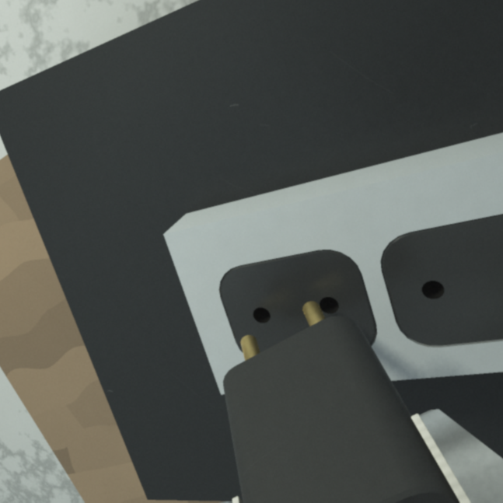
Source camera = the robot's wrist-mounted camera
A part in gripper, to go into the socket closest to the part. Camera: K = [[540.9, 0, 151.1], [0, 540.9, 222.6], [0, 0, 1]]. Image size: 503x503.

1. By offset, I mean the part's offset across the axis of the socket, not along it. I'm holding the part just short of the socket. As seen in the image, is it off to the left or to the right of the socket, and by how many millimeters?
To the left, 2.6 mm

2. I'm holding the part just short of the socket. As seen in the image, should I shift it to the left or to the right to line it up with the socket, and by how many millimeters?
To the right, 2.6 mm

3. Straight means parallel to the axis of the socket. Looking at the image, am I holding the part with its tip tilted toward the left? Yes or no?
Yes

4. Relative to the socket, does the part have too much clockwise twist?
No.

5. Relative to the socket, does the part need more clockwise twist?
Yes.

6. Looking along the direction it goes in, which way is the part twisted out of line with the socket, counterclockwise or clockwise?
It's twisted 13° counterclockwise out of line.

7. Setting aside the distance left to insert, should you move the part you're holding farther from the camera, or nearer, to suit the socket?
Nearer

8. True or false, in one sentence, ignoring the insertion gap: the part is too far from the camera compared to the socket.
True, it is too far from the camera.

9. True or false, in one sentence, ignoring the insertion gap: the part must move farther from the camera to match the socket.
False, it must not move farther from the camera.
